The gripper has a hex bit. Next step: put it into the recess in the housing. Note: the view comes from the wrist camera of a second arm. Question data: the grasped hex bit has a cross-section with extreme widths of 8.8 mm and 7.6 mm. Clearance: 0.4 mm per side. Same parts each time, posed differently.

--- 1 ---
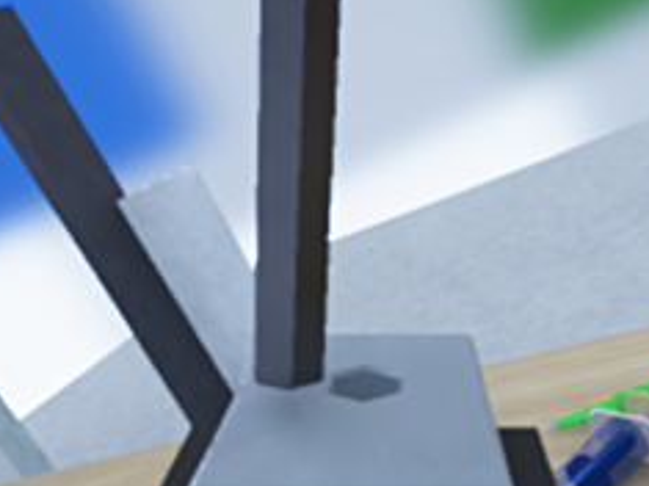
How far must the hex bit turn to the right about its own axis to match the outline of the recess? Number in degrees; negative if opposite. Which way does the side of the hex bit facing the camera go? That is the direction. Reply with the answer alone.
-14

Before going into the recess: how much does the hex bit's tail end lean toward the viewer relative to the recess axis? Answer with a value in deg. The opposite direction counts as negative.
-3

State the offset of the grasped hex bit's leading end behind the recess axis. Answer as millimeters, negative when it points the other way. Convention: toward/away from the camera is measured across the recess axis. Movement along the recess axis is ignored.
-4.5

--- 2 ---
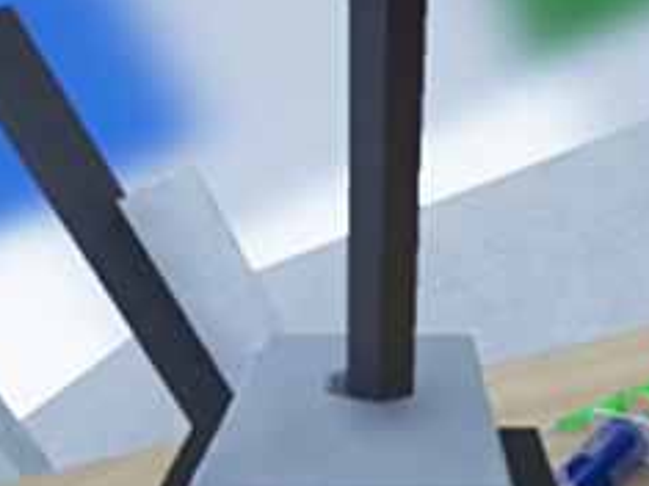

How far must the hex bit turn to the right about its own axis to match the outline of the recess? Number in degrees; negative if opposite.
2

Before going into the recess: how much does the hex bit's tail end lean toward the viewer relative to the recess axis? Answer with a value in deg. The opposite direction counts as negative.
-3

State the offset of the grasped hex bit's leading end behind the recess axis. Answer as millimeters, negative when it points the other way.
-5.2

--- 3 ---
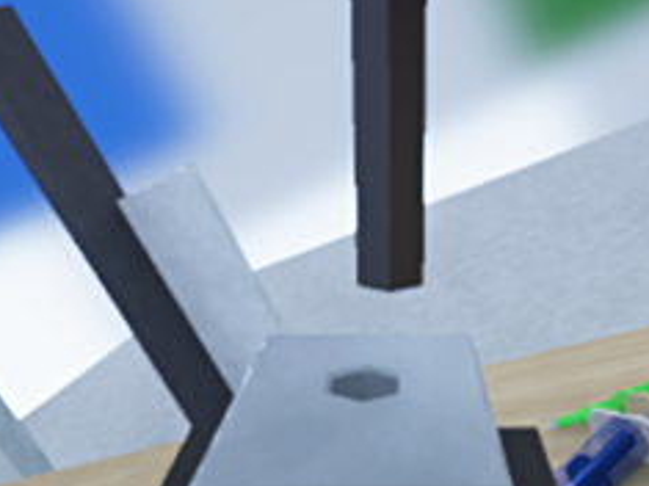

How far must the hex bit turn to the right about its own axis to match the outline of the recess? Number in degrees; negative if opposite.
0

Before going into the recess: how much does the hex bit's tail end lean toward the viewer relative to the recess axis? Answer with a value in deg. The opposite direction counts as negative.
0

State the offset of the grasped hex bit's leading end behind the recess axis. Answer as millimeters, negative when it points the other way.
-1.1

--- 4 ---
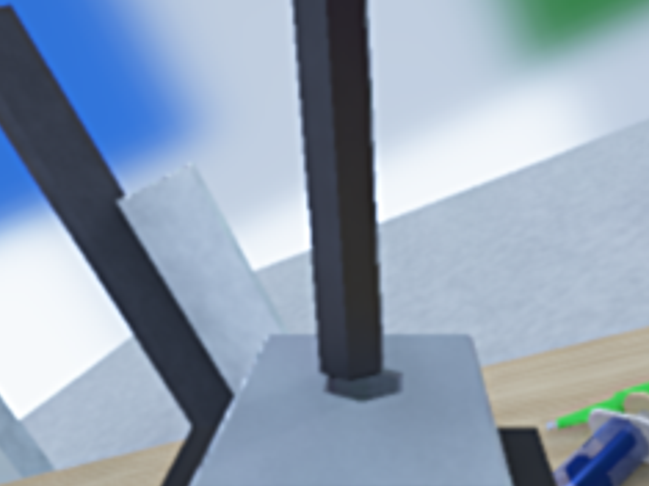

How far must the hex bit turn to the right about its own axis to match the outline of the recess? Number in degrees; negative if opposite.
2

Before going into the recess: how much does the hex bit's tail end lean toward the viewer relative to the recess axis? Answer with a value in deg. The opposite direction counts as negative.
-2

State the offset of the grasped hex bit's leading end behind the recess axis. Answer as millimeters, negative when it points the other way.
1.1

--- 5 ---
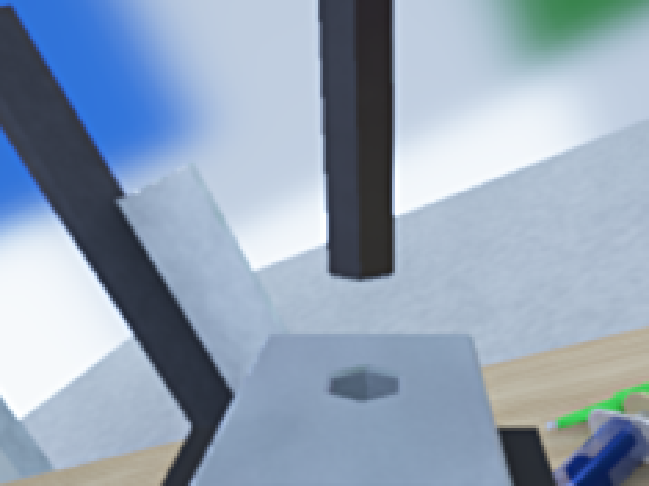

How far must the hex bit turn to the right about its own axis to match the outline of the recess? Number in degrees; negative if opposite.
0

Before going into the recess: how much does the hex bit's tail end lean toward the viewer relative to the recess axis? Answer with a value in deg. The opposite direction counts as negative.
0

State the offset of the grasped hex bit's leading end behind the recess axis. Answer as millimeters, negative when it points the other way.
0.0

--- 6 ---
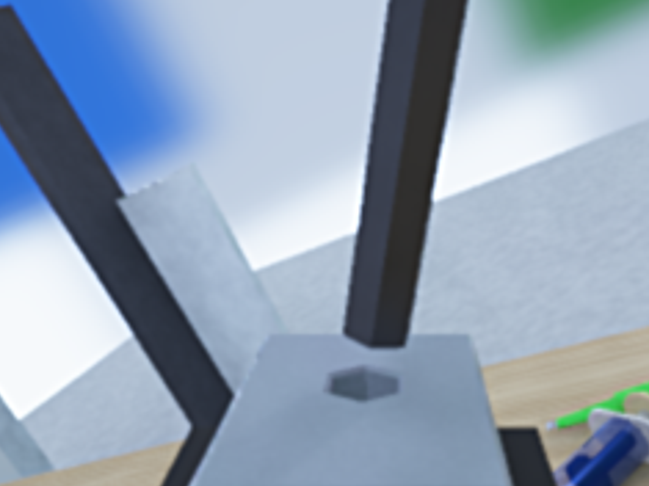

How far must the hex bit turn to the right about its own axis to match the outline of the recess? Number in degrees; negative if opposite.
7

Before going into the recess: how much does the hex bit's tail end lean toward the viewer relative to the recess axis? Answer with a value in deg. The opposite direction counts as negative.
4

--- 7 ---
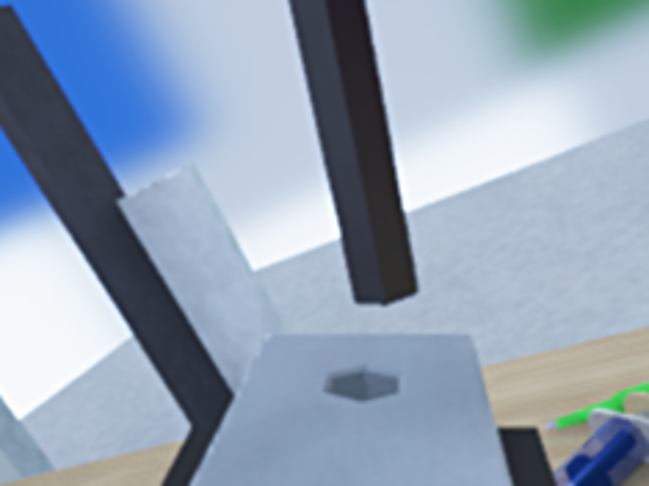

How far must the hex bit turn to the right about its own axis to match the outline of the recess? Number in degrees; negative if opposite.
0

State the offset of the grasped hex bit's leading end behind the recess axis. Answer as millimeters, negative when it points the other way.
0.0

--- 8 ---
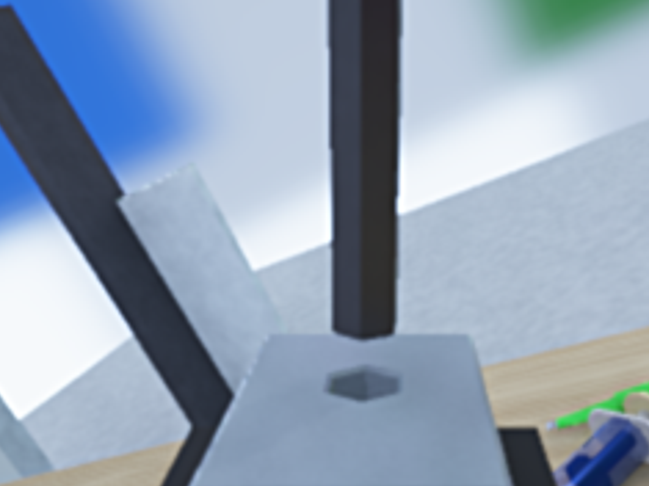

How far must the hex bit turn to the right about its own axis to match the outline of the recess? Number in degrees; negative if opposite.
5

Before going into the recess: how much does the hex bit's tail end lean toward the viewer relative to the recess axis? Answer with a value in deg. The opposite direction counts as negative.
-1

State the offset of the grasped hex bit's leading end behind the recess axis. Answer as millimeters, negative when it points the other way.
3.0
